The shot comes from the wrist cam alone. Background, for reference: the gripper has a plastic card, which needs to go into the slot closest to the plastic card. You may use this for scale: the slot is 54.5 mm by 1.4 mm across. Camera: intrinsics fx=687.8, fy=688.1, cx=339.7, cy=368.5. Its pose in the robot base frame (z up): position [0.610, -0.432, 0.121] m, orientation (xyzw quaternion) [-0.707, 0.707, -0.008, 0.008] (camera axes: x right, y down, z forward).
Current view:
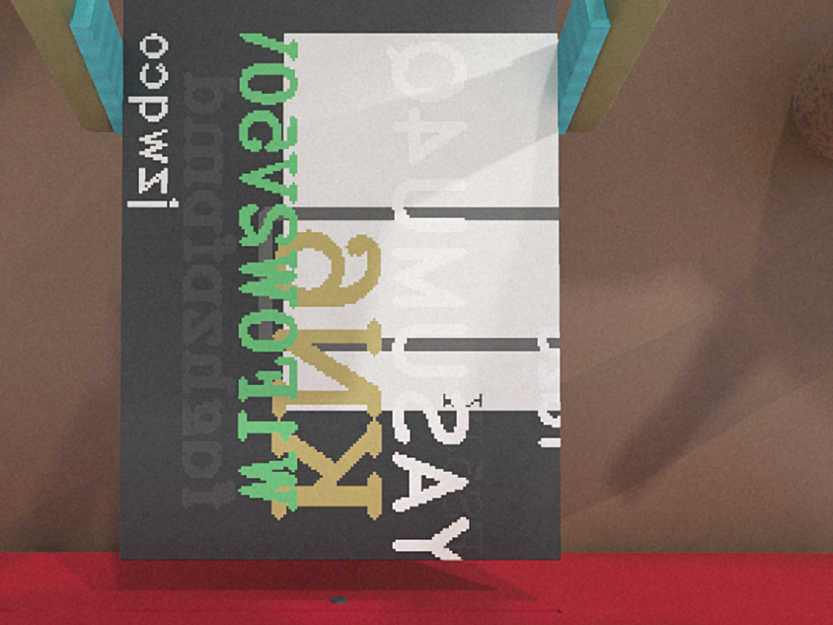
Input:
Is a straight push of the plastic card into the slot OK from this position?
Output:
Yes. It's lined up and straight, so guide it straight in.
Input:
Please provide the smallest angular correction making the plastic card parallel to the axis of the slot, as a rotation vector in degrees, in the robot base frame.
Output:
[0, 0, 0]
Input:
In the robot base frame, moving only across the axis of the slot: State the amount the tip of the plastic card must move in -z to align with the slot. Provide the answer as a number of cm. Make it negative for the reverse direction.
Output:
-0.01
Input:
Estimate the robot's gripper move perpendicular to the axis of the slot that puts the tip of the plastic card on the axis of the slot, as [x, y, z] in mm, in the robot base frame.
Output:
[0.0, 0.2, 0.1]
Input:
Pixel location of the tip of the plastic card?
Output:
[340, 559]
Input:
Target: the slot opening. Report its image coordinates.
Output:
[338, 610]
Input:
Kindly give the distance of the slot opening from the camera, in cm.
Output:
8.9 cm
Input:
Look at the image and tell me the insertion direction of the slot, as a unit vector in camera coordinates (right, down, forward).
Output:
[0.00, 1.00, -0.02]
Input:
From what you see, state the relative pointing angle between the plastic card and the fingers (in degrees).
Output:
68.1
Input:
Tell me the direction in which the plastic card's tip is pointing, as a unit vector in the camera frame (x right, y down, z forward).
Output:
[0.00, 1.00, -0.02]
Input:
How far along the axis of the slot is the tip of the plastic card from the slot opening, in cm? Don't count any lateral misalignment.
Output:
0.62 cm
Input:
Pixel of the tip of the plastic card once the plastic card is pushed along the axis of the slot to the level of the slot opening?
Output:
[340, 610]
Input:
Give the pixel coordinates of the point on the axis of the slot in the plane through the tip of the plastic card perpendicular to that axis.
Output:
[338, 560]
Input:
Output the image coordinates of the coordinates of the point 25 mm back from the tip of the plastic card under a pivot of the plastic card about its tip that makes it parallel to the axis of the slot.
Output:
[340, 356]
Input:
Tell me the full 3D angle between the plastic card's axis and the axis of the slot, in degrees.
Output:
0.1
